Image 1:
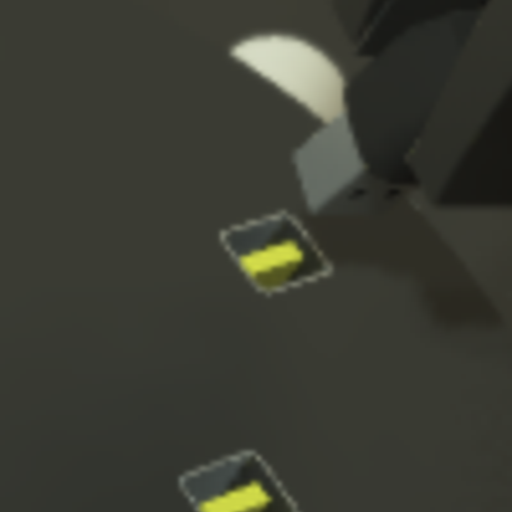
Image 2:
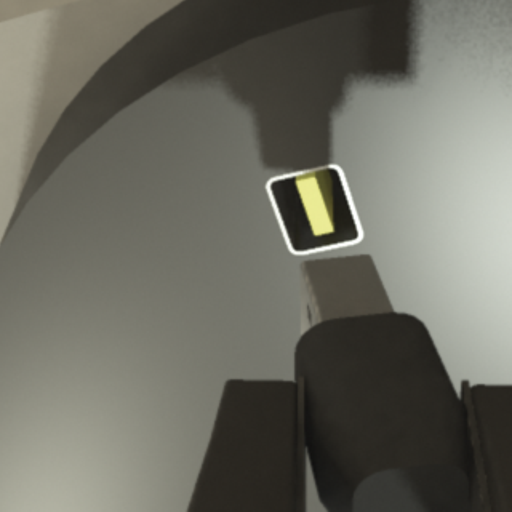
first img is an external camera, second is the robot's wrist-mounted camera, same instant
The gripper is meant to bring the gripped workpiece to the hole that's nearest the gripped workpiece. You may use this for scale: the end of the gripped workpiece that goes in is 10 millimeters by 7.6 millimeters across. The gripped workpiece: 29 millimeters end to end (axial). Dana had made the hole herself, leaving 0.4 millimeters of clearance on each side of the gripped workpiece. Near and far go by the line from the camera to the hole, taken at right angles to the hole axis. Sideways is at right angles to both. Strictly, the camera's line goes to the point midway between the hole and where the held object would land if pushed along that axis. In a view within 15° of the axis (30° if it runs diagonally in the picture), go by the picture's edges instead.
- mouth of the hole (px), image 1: [275, 253]
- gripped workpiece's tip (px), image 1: [337, 185]
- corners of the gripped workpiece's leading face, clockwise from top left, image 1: [290, 152], [363, 156], [383, 218], [309, 215]
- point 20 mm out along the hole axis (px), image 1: [358, 136]
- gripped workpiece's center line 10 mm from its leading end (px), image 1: [390, 140]
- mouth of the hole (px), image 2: [315, 210]
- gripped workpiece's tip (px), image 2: [335, 295]
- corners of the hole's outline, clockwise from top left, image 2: [267, 181], [337, 165], [361, 239], [293, 253]
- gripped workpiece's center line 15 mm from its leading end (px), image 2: [369, 394]
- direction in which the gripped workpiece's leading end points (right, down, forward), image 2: [-0.11, -0.42, 0.90]
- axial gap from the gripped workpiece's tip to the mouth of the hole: 14.3 mm
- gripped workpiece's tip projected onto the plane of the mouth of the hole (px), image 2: [333, 214]
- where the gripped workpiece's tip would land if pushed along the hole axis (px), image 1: [278, 268]

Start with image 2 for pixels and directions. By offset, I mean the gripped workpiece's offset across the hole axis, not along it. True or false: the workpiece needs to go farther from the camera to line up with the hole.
False

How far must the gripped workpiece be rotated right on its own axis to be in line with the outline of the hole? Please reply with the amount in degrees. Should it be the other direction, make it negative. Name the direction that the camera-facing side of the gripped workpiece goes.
-16

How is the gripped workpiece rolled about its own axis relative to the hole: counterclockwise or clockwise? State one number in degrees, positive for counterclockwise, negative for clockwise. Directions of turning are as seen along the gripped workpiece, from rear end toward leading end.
-16

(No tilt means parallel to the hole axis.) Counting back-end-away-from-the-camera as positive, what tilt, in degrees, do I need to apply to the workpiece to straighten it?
3 degrees

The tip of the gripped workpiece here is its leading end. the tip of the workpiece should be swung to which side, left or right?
right

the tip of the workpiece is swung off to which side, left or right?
left

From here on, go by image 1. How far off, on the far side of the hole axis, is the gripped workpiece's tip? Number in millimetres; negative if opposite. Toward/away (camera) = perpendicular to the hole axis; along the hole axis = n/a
-1.8

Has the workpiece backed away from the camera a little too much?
No
